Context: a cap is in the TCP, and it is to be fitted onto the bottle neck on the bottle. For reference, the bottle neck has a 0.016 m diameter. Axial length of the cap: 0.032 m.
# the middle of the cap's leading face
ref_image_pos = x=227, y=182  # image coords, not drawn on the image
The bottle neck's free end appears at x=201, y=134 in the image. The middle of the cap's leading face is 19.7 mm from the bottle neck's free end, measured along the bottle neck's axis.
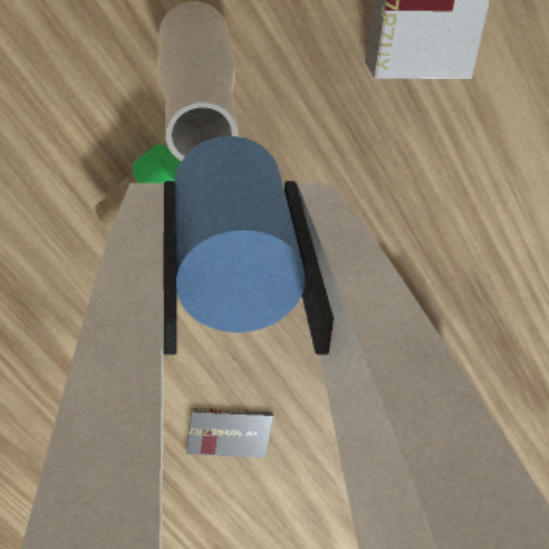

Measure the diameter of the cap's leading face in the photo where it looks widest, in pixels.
105
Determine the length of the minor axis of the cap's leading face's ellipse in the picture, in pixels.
90
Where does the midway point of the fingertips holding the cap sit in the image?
x=229, y=196
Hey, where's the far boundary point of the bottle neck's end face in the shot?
x=205, y=166
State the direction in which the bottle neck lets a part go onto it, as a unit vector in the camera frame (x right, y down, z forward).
[0.00, -0.51, 0.86]
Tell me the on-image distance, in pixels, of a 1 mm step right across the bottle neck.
4.6
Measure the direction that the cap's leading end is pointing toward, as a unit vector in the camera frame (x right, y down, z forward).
[0.00, -0.51, 0.86]
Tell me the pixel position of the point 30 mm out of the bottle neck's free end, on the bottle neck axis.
x=207, y=209
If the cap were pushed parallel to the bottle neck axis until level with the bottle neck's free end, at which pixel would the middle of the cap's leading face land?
x=221, y=136
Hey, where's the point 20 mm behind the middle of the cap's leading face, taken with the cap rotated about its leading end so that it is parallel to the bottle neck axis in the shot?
x=235, y=241
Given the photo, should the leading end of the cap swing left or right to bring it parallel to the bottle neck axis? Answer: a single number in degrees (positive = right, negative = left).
0
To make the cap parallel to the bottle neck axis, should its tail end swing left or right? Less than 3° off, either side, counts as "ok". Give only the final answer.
ok
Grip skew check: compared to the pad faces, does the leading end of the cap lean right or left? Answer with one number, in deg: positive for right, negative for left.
0
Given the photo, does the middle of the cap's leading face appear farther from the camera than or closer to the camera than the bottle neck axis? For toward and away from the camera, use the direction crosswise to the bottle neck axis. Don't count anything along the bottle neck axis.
Farther
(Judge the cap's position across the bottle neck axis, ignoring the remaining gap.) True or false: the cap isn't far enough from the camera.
False
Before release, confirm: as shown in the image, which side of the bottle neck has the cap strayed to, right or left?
Right
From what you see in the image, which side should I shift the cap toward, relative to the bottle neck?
The left
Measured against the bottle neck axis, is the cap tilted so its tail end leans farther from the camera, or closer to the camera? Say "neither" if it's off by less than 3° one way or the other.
neither
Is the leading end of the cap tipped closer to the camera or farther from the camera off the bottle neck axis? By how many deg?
0°
